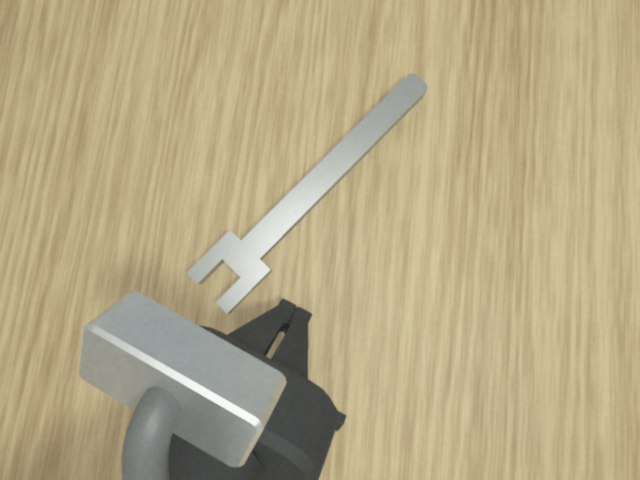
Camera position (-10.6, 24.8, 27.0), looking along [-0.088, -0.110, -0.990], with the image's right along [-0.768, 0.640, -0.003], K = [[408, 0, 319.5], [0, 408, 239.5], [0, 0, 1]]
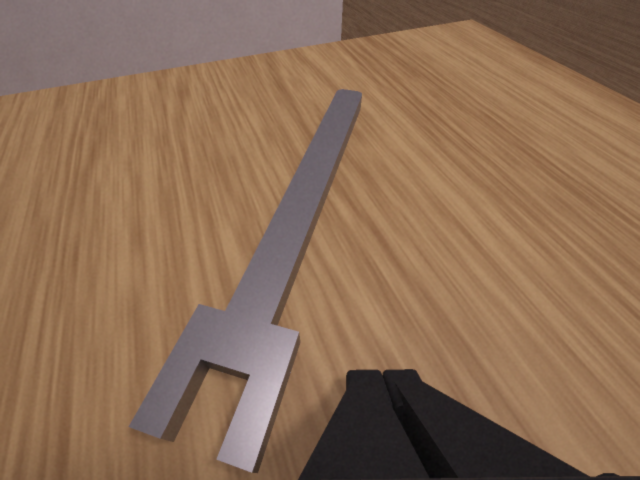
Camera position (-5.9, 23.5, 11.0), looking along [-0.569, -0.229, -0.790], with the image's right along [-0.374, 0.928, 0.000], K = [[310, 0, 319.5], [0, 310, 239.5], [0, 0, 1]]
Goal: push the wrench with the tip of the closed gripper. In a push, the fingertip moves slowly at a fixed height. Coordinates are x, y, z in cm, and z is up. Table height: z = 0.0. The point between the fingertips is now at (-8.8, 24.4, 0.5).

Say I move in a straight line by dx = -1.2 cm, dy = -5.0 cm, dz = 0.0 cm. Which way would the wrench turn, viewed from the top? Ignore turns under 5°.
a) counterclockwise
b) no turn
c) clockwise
c

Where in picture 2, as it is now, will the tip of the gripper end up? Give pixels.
(259, 298)

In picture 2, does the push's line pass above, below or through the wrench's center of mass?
Below it

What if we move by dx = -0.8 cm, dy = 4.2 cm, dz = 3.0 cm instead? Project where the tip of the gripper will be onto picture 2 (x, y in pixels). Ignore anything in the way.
(596, 395)
